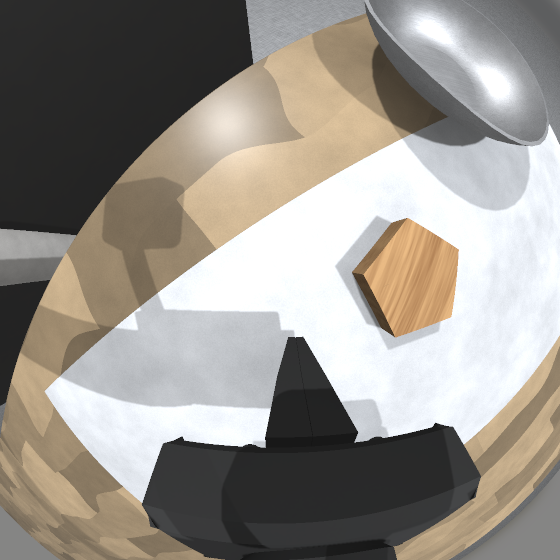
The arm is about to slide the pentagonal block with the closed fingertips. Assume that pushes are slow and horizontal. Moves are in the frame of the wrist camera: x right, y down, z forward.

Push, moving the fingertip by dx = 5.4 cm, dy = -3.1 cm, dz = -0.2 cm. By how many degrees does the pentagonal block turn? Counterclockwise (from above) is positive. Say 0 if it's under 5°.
0

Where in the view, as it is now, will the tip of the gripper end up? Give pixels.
(389, 292)

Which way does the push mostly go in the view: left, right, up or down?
right

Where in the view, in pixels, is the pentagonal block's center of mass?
(410, 278)

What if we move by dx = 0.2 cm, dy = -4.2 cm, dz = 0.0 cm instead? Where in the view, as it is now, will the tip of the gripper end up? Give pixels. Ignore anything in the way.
(298, 273)

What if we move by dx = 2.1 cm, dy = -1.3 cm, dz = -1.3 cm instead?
(338, 330)
